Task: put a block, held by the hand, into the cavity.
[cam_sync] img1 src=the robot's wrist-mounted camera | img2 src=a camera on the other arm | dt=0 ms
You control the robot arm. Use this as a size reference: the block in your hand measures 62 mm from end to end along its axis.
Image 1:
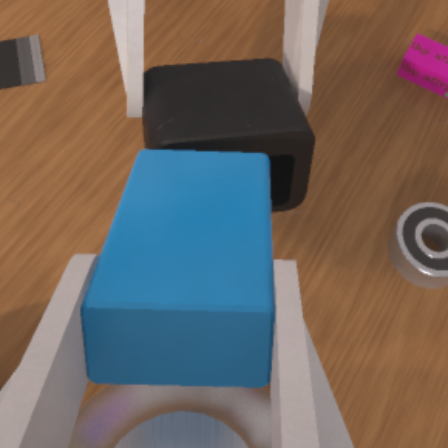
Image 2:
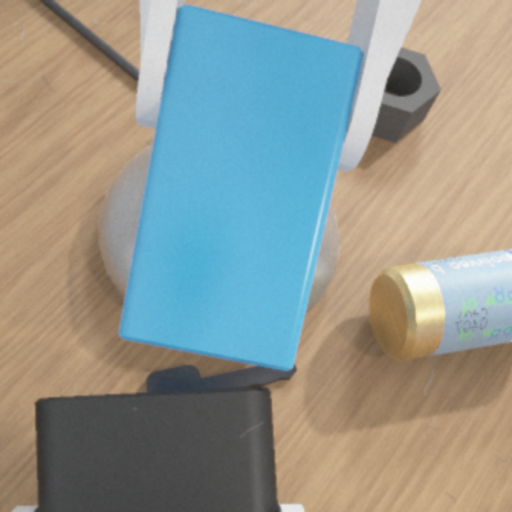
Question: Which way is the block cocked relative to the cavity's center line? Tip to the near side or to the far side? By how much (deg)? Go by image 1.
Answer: 17 deg to the far side
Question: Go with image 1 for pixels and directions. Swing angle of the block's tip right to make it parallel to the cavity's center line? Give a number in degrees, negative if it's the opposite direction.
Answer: -10
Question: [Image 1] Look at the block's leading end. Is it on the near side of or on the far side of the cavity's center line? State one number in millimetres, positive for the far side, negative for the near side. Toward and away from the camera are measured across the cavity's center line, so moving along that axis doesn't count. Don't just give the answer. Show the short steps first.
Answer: Image 1: tip at (203, 182), cavity at (233, 186)
Image 2: tip at (203, 349), cavity at (156, 395)
Let g be the gap along the axis, d the offset away from image 1's camera, and s the offset to the right in image 1
s ≈ -8.0 mm
In image 1 it looks -3.3 mm out along the axis: 0.72 g + 0.69 d + 0.02 s = -3.3
In image 2 it looks 9.4 mm out along the axis: 1.0 g - 0.04 d + 0.01 s = 9.4
Solving: g = 8.9 mm, d = -13.9 mm
So: -13.9
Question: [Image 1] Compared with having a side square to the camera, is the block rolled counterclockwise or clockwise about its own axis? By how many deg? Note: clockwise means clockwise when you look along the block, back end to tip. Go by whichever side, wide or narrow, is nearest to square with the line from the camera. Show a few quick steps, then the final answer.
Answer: Across its tip, its midline runs from (141, 180) to (265, 184)
Square to the camera, that would run from (142, 173) to (264, 191)
So it's rolled about 7° counterclockwise
So: 7 deg counterclockwise
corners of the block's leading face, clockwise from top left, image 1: (140, 150), (266, 154), (263, 213), (143, 209)
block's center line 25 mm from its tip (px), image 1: (195, 234)
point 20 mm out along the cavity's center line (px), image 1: (247, 236)
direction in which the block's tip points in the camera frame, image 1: [-0.01, -0.42, 0.91]
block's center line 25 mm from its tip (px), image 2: (227, 231)
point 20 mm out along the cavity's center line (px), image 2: (152, 309)
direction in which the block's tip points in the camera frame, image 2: [-0.20, 0.97, 0.15]
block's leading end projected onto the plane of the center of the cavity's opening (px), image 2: (206, 390)
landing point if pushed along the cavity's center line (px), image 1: (198, 161)
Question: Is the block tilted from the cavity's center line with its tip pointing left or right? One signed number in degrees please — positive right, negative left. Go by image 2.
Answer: -14
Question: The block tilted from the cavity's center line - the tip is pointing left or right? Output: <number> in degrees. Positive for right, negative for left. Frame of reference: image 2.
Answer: -14
